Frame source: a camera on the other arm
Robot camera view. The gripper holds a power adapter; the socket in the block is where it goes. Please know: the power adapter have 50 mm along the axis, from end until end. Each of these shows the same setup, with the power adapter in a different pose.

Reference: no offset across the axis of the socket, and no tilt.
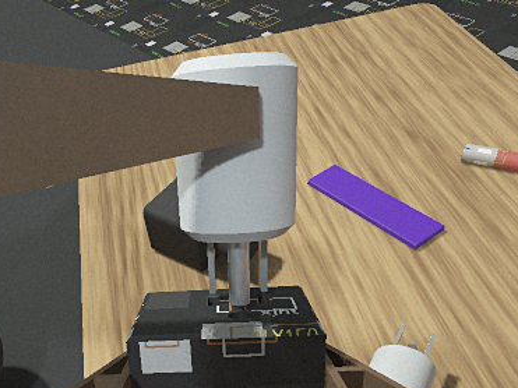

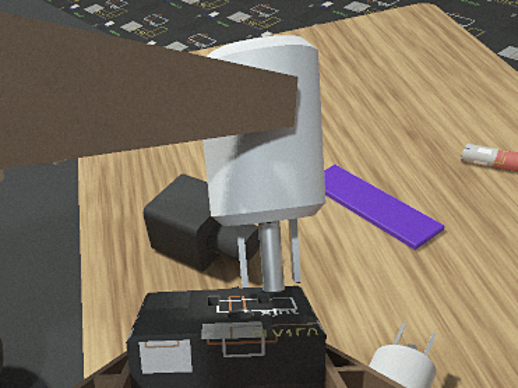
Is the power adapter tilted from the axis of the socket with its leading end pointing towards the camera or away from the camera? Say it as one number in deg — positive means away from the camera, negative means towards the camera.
-7.5
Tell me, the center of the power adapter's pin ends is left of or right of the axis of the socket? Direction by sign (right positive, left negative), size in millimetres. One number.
+8
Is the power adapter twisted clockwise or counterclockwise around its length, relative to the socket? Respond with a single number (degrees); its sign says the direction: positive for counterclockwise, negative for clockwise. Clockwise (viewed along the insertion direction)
-1.2
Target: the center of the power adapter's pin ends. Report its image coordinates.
(272, 287)

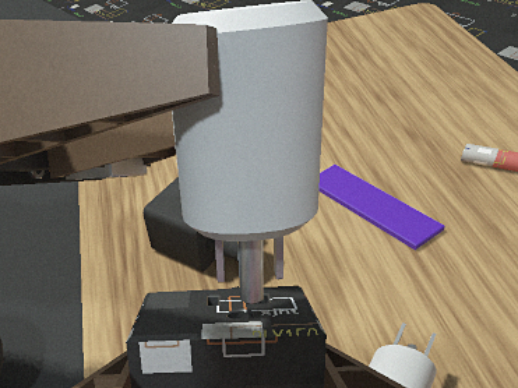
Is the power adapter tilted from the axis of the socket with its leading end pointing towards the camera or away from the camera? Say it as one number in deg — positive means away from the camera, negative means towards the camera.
+11.0
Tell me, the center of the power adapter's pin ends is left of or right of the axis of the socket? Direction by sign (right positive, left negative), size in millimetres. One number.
+3
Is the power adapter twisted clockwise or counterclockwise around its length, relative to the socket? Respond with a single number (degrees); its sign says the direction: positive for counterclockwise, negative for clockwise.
-1.4
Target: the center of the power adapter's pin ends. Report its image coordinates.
(250, 286)

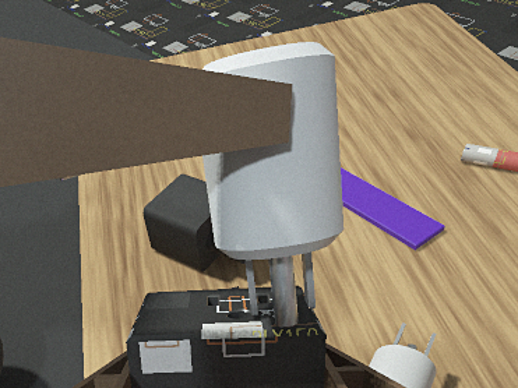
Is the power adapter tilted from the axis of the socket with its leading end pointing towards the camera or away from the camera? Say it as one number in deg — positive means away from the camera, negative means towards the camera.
-1.4
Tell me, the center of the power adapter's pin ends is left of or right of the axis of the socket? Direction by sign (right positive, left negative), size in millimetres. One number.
+10
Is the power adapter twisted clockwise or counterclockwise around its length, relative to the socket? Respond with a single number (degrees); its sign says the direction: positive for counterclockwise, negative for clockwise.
-1.6
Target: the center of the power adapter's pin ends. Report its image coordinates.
(284, 315)
